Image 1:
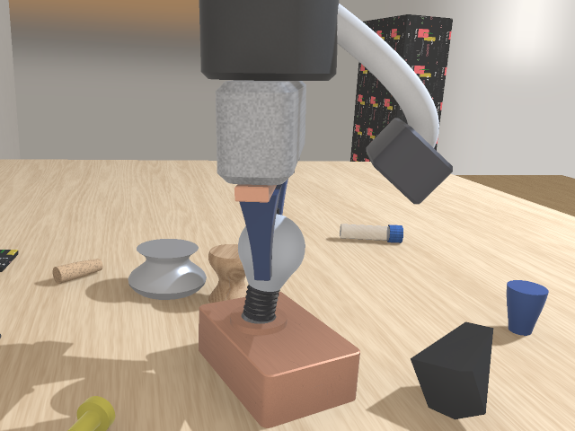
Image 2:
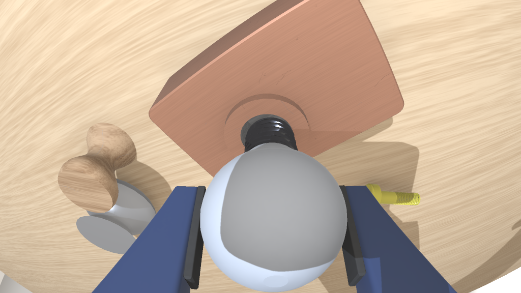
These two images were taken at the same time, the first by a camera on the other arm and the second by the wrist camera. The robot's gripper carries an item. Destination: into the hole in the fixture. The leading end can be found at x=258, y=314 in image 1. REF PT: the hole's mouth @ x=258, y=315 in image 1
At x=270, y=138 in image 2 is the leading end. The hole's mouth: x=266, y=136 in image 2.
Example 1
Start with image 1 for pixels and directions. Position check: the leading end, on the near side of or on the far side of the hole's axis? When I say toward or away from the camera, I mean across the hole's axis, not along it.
near side
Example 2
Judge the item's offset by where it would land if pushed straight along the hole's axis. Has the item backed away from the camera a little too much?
No
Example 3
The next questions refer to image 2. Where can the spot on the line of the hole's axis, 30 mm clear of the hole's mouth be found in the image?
x=269, y=205
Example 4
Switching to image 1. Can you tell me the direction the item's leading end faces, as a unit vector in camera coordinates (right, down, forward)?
[-0.19, 0.95, 0.25]
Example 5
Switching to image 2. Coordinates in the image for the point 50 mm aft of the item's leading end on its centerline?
x=275, y=265
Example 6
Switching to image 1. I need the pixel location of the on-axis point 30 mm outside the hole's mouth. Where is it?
x=261, y=261
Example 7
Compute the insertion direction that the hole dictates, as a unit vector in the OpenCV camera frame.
[-0.05, 0.96, 0.26]
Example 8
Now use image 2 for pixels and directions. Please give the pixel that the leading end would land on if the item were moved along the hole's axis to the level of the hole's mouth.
x=270, y=136
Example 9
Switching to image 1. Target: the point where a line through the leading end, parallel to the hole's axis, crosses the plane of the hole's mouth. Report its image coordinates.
x=258, y=316
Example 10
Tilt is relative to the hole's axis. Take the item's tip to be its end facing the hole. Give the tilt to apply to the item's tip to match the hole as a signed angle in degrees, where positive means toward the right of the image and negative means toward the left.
+8°
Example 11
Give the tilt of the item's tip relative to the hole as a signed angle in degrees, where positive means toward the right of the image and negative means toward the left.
-8°
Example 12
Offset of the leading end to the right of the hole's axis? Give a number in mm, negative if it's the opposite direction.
-0.1
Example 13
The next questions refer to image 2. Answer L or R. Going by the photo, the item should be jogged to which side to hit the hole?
L
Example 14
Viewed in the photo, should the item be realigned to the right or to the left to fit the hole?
Left
